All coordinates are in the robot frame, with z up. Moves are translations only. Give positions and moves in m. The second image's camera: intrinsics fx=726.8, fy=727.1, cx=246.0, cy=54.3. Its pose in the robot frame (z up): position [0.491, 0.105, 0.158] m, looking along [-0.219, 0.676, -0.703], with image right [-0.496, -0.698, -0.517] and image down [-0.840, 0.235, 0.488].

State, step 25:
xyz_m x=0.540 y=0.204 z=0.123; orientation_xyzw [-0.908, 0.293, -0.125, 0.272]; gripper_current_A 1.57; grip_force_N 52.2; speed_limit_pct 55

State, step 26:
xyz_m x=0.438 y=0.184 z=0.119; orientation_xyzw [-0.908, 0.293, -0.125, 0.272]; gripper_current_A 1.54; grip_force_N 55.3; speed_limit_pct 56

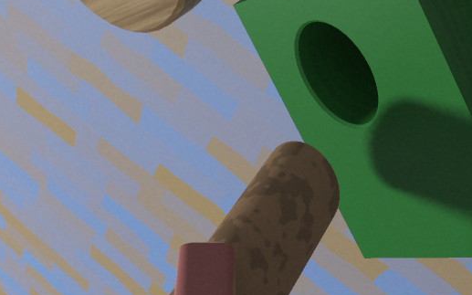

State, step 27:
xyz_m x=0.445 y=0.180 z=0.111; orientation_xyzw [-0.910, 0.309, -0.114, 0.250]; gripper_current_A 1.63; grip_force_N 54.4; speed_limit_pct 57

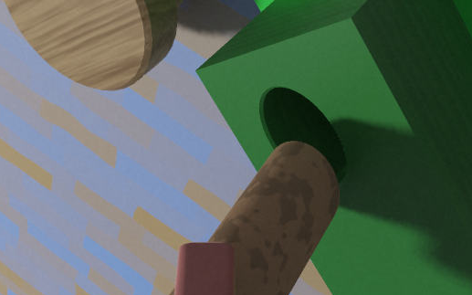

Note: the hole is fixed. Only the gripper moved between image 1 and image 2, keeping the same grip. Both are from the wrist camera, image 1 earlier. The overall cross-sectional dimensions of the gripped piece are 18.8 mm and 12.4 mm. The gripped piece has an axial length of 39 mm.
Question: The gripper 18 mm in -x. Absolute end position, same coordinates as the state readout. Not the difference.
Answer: x=0.427 y=0.180 z=0.111

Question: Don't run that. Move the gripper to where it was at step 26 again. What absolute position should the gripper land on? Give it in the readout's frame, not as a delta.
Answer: x=0.438 y=0.184 z=0.119

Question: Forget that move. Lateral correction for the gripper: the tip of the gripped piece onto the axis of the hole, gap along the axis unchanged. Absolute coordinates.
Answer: x=0.449 y=0.181 z=0.111
